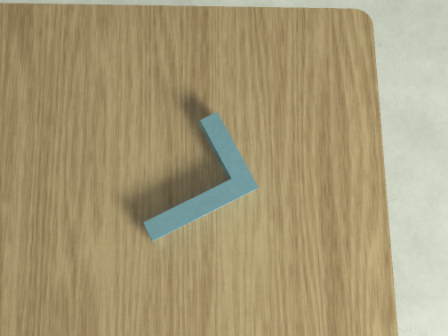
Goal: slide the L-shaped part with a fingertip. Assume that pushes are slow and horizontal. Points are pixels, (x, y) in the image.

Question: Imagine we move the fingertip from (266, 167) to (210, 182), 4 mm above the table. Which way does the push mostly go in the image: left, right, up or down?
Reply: left

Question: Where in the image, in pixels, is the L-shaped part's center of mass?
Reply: (208, 183)

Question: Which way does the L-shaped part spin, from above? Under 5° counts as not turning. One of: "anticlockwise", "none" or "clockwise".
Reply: none
